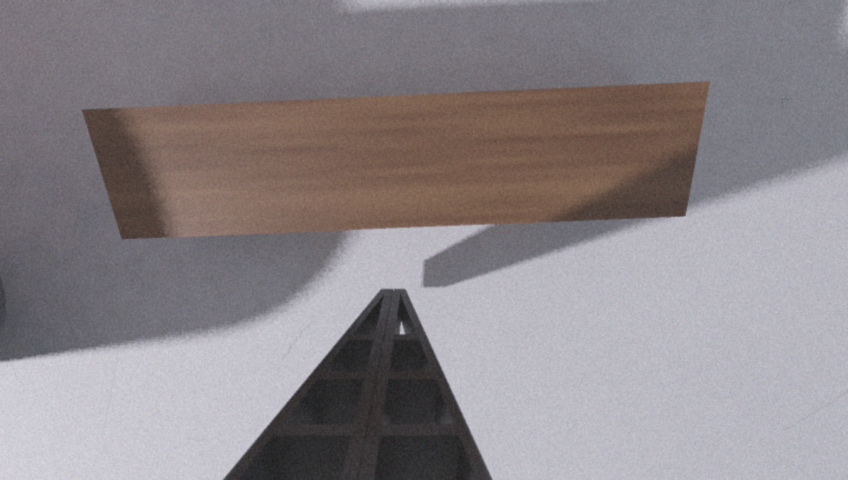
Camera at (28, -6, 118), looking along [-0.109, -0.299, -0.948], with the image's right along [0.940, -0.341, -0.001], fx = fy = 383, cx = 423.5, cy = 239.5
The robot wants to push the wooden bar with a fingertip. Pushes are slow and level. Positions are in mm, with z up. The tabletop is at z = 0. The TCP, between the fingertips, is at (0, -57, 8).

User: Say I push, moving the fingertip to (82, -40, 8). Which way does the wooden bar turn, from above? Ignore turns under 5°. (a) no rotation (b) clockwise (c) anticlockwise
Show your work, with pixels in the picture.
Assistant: The push goes from (393, 301) to (644, 160).
In the picture, it goes mostly right.
The center of mass is at (400, 158).
The push's line passes below the center of mass.
Pushing right, below the center of mass, turns it counterclockwise.
Answer: c

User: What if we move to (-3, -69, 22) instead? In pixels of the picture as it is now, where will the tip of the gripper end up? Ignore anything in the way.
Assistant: (397, 361)

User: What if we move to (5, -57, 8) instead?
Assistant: (410, 296)

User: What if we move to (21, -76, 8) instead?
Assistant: (475, 329)

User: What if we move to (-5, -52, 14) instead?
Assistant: (372, 300)
